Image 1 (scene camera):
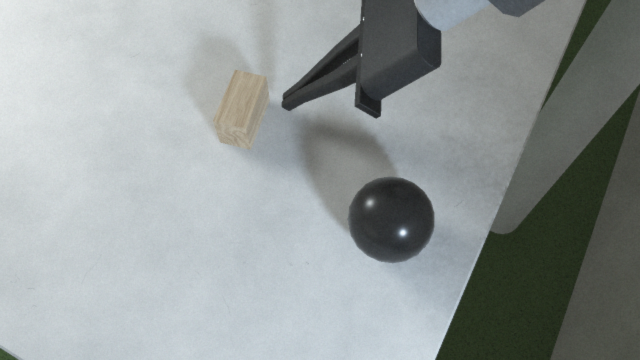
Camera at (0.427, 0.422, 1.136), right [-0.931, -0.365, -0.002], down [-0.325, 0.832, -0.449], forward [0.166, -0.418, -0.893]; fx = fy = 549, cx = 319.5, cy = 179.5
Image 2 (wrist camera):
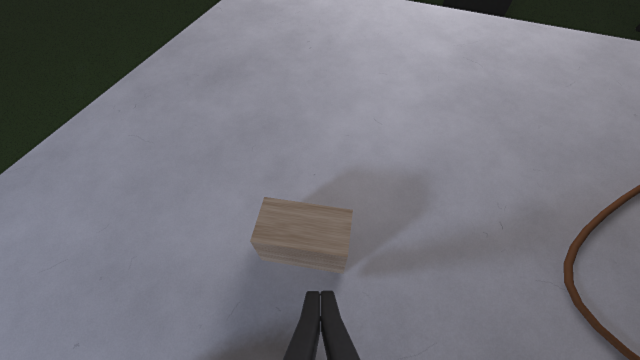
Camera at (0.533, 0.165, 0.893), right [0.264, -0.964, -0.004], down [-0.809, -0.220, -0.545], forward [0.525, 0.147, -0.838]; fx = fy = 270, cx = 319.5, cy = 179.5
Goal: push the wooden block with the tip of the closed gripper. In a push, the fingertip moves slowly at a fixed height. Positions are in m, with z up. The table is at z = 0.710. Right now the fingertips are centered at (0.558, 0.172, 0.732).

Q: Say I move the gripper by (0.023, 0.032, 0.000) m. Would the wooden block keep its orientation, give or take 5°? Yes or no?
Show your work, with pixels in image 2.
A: The push goes from (320, 299) to (279, 246).
In image 2, it goes mostly up.
The center of mass is at (304, 236).
The push's line passes left of the center of mass.
Pushing up, left of the center of mass, turns it clockwise.
Answer: No
